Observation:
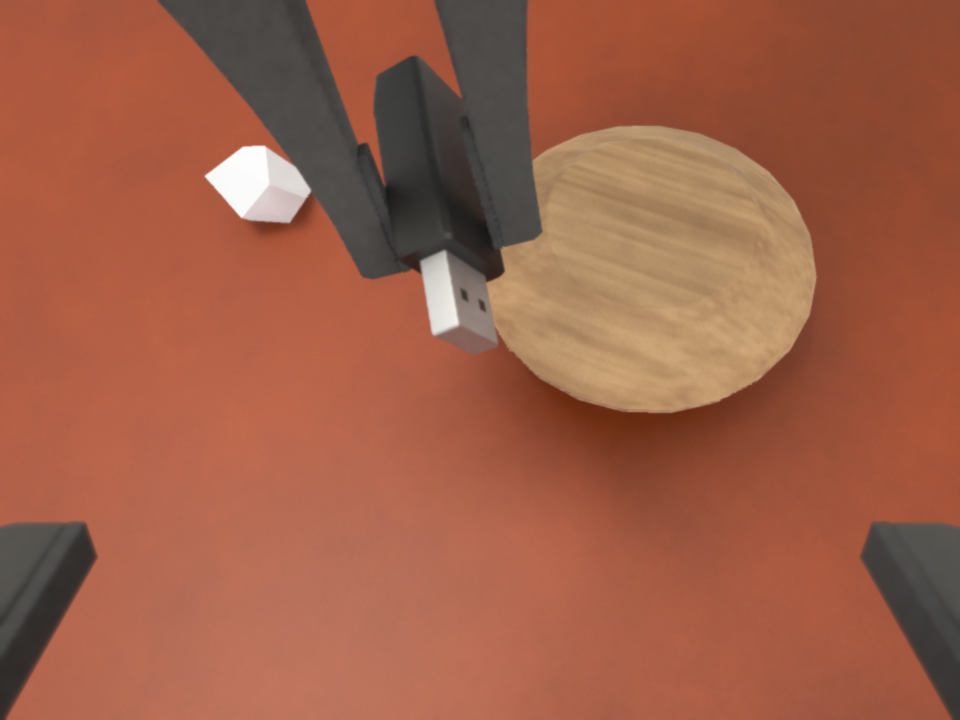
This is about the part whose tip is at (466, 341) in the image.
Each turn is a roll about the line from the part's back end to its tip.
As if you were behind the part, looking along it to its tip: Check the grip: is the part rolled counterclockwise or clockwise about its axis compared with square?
Clockwise
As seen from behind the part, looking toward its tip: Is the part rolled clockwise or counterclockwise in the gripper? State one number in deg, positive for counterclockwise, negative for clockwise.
-19
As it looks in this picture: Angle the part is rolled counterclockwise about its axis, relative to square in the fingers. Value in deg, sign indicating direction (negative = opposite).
+19
